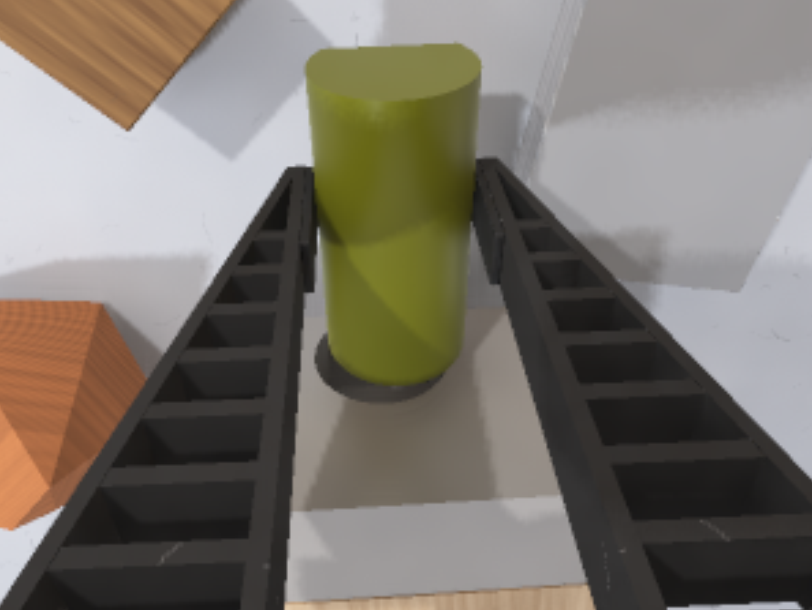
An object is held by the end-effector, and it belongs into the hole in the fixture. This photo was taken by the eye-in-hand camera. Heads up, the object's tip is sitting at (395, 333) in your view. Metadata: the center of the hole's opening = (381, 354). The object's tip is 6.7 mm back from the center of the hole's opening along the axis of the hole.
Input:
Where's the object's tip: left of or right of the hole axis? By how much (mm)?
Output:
right, 3 mm
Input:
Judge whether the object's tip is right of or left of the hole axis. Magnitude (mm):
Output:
right, 3 mm
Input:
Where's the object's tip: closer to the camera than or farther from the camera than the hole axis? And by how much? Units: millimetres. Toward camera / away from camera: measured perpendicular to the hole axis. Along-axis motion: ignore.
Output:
0 mm
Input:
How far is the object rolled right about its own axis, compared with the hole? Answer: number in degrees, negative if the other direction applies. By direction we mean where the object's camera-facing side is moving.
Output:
-1
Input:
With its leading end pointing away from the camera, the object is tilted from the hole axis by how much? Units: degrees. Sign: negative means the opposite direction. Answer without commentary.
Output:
4
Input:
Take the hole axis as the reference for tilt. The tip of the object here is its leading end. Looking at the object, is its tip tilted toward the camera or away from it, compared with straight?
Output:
away
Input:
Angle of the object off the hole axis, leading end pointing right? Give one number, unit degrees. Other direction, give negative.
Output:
0
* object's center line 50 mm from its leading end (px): (393, 145)
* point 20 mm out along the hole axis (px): (380, 286)
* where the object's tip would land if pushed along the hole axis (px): (395, 355)
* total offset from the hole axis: 3 mm
